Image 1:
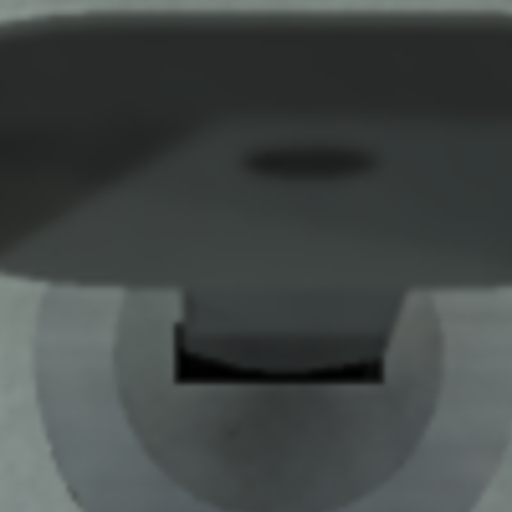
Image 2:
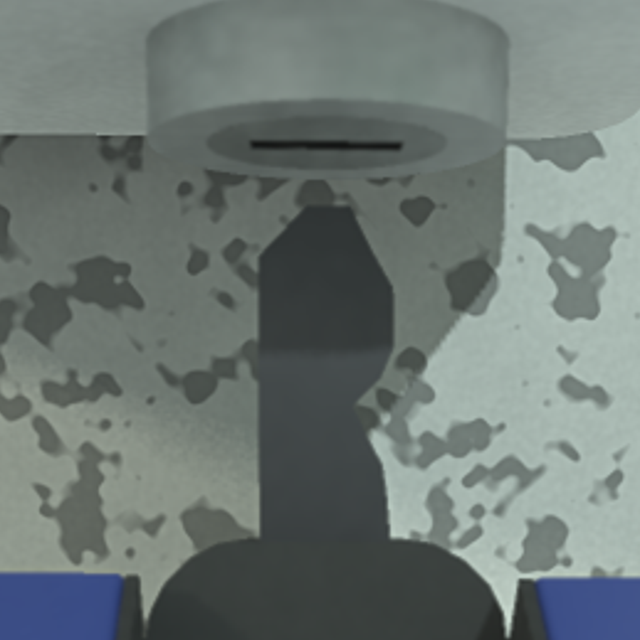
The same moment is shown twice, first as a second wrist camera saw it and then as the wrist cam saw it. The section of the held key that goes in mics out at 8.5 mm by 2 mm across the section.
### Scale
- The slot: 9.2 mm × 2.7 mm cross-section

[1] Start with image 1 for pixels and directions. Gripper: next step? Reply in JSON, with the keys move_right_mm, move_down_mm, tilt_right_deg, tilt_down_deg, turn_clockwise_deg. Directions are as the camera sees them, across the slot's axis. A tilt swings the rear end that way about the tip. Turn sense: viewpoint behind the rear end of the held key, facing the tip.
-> {"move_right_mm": 0.1, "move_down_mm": -0.3, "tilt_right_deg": 0, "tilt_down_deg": 0, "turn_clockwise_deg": 0}
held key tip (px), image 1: (278, 346)
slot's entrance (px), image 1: (278, 353)
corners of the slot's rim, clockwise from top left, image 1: (174, 322), (383, 323), (384, 384), (173, 384)
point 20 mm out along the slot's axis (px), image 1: (294, 260)
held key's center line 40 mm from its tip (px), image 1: (312, 98)
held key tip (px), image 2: (327, 207)
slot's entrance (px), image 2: (326, 144)
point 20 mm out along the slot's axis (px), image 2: (323, 478)
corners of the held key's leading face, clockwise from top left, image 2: (307, 204), (349, 205), (347, 210), (306, 210)
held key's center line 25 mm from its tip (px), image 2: (325, 615)
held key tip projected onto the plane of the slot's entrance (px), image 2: (328, 143)
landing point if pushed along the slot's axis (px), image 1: (276, 361)
